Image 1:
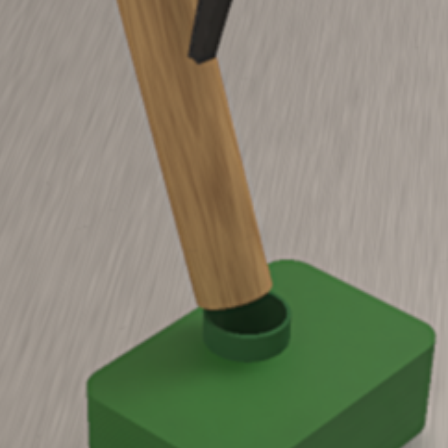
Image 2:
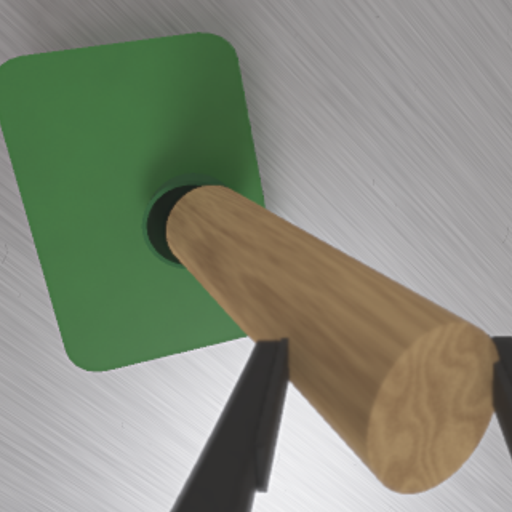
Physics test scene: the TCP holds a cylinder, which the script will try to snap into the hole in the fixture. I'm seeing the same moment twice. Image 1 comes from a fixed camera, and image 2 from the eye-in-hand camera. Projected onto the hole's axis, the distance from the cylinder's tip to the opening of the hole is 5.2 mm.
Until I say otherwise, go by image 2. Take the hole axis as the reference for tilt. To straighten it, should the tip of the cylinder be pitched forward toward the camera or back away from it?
The tip should be pitched forward toward the camera.
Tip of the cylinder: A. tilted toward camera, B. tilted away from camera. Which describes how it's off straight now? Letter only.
B
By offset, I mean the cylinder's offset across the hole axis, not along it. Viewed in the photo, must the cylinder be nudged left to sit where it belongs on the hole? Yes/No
Yes
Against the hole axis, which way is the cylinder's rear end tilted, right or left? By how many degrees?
right, 20°
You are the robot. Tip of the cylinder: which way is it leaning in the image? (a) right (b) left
b
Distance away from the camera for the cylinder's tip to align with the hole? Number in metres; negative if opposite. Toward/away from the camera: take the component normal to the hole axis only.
0.0026
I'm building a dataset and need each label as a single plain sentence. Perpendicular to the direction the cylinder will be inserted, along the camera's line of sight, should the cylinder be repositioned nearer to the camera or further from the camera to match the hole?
It should be repositioned further from the camera.
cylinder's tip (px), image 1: (233, 292)
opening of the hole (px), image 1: (247, 311)
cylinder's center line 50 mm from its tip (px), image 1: (200, 159)
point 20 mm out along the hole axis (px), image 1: (248, 264)
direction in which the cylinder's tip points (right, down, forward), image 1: [0.24, 0.87, 0.43]
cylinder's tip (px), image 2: (209, 226)
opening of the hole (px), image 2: (191, 225)
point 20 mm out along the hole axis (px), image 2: (185, 247)
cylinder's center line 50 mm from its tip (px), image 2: (271, 275)
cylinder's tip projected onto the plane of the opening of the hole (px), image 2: (210, 221)
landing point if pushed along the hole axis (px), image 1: (233, 304)
